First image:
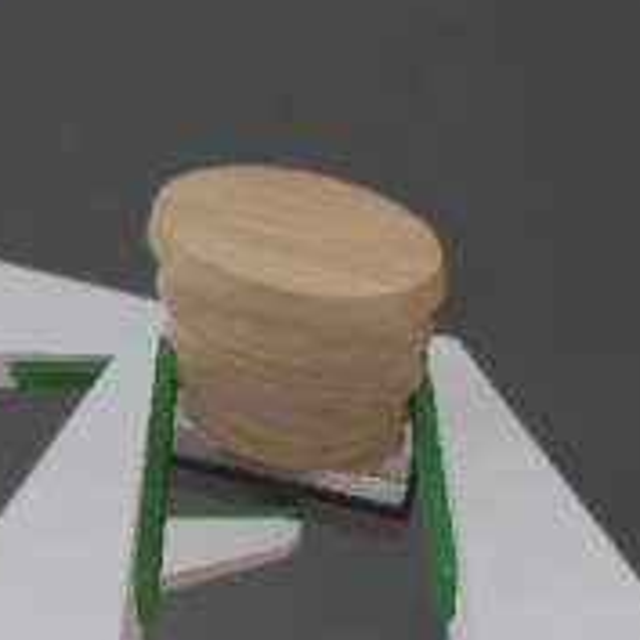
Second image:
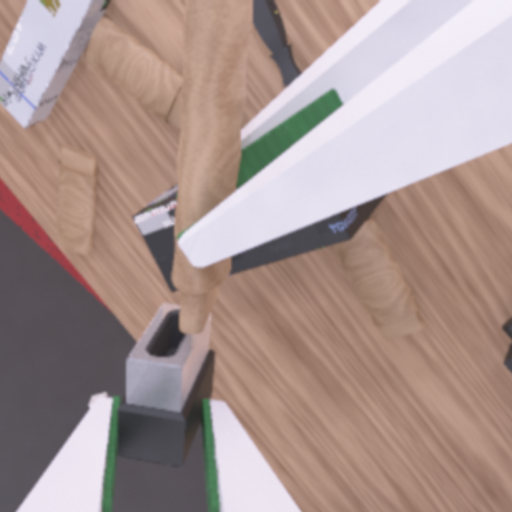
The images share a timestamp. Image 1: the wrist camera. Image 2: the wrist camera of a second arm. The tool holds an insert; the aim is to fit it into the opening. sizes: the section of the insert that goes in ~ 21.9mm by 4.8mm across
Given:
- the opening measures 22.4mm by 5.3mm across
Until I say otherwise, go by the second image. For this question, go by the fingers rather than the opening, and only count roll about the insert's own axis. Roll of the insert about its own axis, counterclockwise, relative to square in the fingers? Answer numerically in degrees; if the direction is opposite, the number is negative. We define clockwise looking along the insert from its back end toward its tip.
-13
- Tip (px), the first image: (290, 442)
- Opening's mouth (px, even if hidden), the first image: (299, 410)
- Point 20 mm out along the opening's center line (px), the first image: (303, 353)
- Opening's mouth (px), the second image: (171, 331)
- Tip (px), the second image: (199, 312)
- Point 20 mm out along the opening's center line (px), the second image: (176, 241)
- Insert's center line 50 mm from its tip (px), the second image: (216, 48)
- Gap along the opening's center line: 5.3 mm
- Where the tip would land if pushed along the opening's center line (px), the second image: (197, 335)
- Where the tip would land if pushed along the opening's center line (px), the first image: (289, 455)
